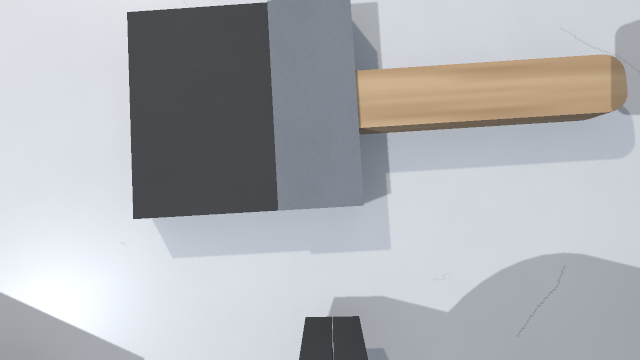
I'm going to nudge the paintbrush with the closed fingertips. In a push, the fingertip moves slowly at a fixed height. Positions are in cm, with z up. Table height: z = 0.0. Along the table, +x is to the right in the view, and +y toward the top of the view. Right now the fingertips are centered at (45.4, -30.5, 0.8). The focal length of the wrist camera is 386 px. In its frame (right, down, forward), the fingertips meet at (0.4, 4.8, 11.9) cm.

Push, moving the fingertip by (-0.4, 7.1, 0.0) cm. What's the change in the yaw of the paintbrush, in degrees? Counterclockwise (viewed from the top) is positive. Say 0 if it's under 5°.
0
